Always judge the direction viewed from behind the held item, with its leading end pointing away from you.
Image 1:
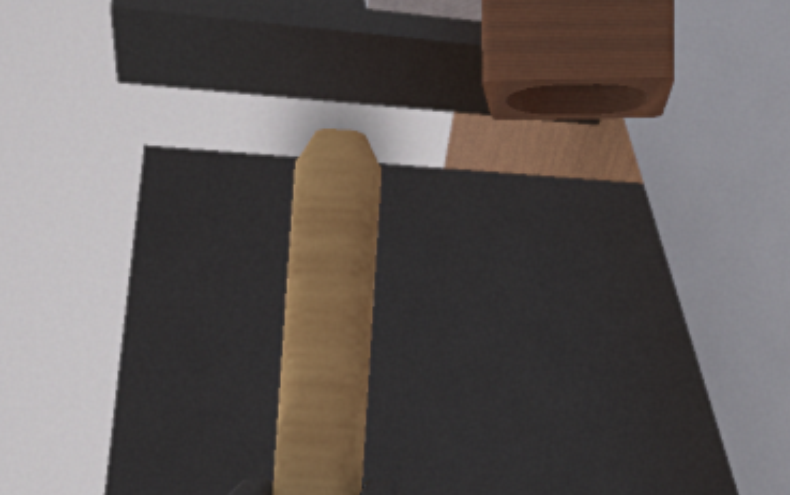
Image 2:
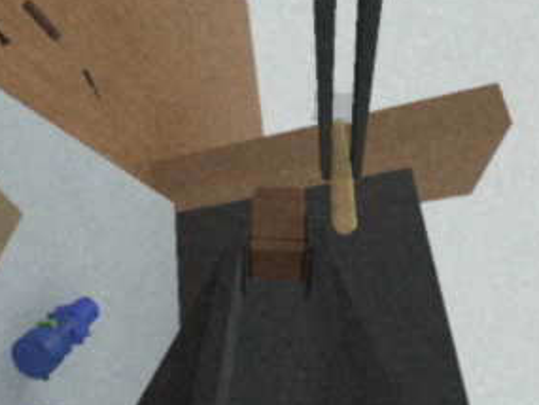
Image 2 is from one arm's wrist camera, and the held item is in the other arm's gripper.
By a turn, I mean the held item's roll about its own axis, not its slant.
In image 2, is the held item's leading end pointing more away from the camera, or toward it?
Toward
